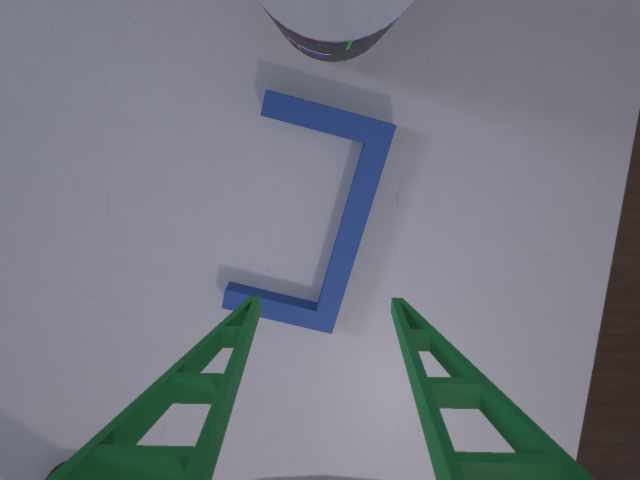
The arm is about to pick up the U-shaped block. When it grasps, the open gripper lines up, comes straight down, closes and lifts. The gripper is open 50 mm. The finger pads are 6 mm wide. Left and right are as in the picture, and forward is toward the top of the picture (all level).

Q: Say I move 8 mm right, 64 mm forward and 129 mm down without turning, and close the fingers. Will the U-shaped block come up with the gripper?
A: No

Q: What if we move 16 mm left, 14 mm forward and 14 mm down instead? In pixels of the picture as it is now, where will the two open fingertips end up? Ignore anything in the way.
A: [225, 256] and [347, 257]

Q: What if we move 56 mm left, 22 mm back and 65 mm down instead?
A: [180, 281] and [270, 282]

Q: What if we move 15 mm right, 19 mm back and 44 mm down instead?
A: [306, 295] and [406, 296]

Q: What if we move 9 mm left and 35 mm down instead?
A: [253, 267] and [361, 268]

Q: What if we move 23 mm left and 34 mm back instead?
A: [209, 375] and [330, 377]

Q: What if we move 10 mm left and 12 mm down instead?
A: [241, 288] and [362, 290]

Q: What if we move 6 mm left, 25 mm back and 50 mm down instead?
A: [267, 300] and [363, 301]

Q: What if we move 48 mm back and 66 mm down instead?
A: [282, 323] and [370, 324]
